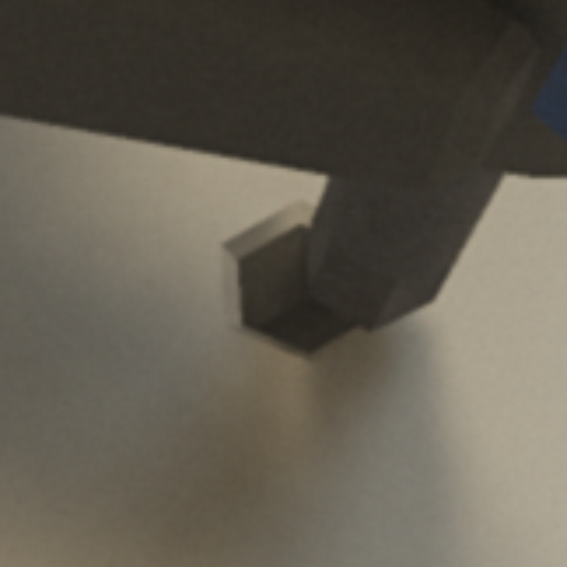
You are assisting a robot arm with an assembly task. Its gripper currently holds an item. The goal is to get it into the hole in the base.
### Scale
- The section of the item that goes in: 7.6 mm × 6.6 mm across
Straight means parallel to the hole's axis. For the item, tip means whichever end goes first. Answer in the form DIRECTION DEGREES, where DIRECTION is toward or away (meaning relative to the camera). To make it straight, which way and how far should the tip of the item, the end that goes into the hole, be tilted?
toward 13

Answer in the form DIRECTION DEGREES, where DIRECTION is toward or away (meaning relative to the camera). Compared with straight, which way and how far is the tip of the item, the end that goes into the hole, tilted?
away 13

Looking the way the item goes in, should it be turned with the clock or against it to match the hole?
Against it

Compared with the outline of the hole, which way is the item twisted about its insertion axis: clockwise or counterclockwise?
It's twisted clockwise.

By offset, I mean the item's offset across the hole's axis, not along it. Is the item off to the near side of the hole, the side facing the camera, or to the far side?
near

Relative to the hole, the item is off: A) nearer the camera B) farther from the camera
A

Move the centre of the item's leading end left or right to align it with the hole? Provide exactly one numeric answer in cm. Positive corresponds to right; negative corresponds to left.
-0.34

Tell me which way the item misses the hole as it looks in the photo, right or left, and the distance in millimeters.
Right, 3.4 millimeters

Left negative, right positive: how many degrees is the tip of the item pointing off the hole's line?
-8°

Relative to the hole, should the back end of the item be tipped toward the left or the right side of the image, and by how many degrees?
Toward the left side, 8 degrees
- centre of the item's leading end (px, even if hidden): [370, 265]
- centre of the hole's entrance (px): [305, 279]
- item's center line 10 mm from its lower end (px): [400, 204]
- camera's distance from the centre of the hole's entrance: 19.0 cm
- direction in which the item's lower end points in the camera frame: [-0.17, 0.29, 0.94]
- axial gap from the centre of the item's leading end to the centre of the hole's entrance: 0.42 cm
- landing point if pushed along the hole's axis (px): [370, 306]
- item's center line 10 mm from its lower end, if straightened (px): [372, 161]
